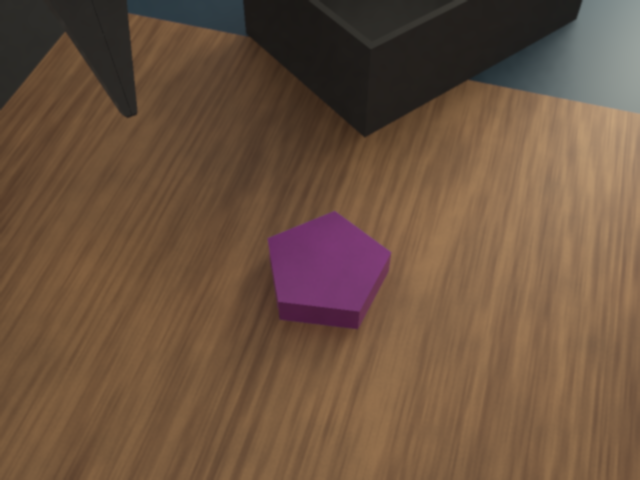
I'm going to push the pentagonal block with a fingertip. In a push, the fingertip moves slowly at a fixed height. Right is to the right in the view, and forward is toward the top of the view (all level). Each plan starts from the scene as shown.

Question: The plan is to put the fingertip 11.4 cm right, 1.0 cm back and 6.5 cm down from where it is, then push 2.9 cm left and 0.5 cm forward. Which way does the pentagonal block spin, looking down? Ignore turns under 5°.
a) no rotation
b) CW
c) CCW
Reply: c

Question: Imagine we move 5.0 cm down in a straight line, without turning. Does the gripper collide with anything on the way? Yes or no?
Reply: No

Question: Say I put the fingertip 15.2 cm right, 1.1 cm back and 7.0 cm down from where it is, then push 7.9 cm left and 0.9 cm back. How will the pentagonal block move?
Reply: It slides, and turns counterclockwise by about 20° (seen from above).

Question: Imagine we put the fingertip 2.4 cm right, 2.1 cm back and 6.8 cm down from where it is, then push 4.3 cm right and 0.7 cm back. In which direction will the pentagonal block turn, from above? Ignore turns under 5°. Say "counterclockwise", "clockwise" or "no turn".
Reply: no turn

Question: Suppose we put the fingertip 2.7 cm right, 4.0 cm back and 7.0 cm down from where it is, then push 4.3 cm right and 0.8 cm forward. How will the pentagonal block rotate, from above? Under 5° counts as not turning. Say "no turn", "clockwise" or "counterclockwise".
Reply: no turn

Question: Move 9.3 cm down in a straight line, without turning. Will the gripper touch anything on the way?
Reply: Yes

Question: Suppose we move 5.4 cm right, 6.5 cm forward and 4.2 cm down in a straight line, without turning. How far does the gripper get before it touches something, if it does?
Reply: All the way
